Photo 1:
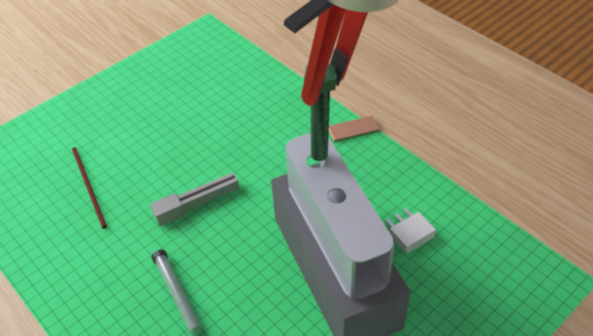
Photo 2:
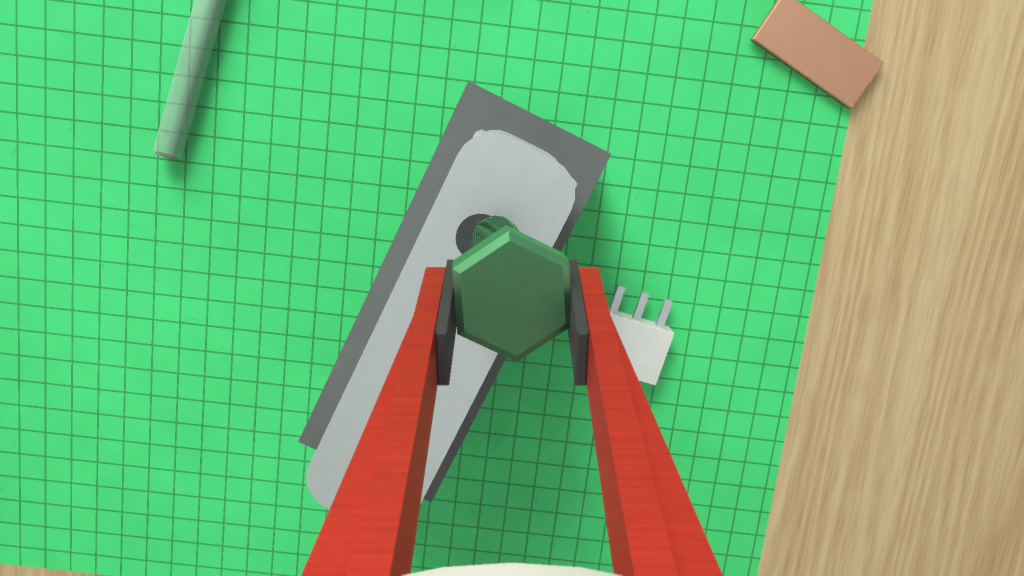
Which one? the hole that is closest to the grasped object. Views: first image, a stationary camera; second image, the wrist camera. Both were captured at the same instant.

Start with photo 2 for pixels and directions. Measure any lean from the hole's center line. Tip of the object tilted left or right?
Left

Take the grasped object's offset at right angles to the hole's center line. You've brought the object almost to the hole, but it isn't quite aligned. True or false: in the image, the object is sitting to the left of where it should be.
False

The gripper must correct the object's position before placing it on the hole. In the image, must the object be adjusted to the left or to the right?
To the left

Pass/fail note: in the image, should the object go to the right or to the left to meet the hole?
To the left
